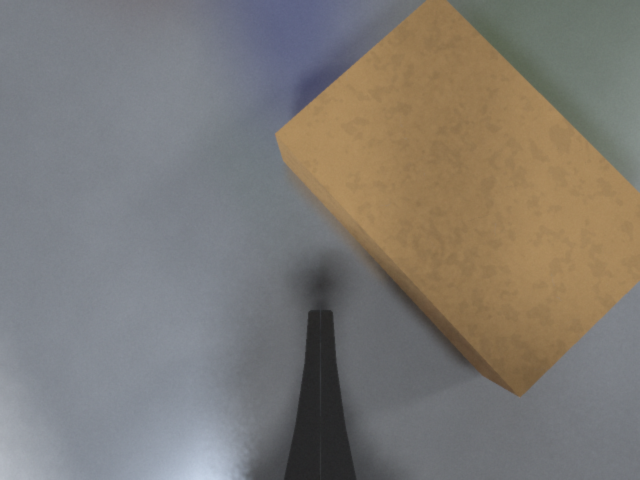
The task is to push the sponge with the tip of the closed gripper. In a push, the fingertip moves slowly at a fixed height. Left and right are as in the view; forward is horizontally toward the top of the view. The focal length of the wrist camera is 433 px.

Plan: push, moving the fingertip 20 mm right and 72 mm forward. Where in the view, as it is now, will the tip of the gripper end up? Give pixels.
(385, 89)

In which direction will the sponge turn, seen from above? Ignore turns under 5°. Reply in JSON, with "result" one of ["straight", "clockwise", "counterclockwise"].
{"result": "clockwise"}
